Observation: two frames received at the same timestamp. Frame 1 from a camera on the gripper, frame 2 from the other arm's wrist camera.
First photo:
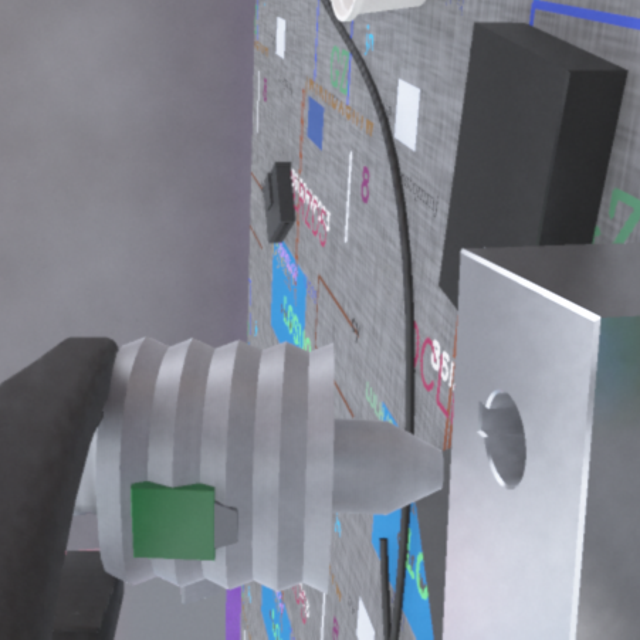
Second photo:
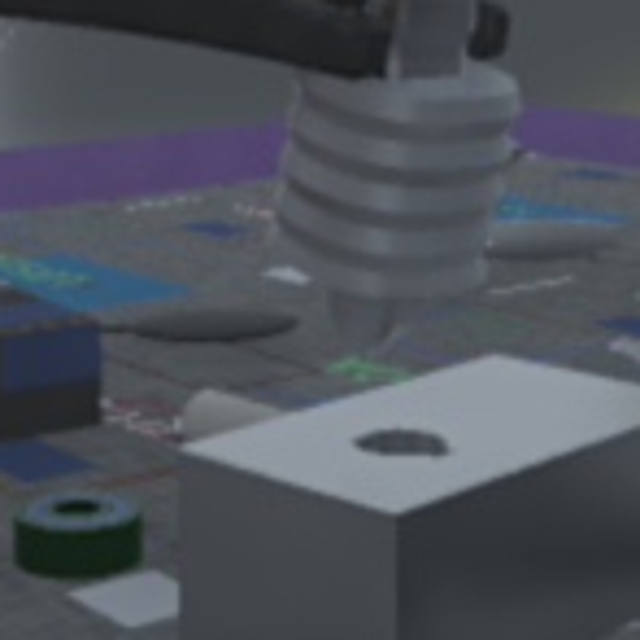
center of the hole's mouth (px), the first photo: (503, 439)
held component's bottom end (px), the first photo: (440, 469)
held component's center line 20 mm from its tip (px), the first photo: (284, 463)
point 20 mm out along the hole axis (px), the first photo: (364, 449)
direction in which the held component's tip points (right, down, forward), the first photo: [1.00, 0.03, -0.05]
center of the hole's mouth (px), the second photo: (399, 442)
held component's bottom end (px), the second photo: (358, 348)
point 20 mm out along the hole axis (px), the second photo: (400, 302)
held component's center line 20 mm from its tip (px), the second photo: (383, 217)
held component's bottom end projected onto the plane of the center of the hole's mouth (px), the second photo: (358, 431)
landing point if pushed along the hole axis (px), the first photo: (529, 462)
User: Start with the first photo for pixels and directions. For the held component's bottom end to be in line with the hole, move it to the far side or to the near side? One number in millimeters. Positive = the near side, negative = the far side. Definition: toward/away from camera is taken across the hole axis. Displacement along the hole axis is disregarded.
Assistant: -7.0
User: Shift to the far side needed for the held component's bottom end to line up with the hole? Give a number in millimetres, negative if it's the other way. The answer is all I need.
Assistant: +7.0
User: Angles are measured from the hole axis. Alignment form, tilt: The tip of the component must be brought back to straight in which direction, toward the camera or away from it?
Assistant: The tip must be brought back 12.0° away from the camera.
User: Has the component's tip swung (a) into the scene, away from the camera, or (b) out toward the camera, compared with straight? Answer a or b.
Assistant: b
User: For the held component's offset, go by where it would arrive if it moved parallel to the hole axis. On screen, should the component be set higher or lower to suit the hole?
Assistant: higher
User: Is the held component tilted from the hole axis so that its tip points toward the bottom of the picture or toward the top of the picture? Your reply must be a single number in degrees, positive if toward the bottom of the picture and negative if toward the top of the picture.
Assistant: +6.5
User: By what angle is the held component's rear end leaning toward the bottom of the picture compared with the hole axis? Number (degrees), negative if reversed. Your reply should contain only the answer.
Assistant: -6.5
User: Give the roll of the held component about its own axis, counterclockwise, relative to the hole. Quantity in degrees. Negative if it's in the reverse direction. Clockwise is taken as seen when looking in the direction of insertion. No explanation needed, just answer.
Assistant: -8.3
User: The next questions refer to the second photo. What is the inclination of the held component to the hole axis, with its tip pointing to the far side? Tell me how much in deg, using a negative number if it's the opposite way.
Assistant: +9.5
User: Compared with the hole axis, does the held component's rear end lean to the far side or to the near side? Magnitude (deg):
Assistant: near side, 9.5 degrees
